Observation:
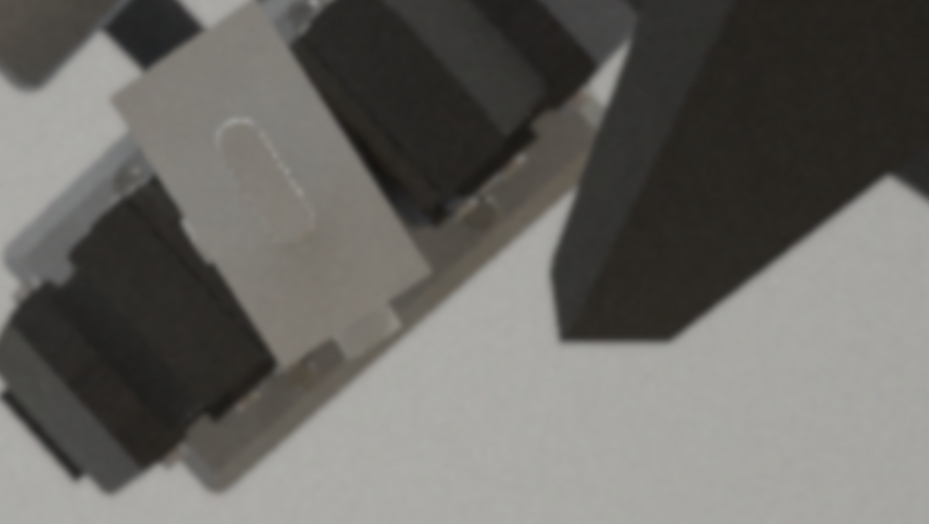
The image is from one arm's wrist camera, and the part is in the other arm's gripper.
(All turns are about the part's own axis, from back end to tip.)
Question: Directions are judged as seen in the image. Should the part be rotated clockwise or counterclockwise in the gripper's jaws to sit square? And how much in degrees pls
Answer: counterclockwise, 9°
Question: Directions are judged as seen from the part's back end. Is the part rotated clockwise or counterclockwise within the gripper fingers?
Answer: counterclockwise
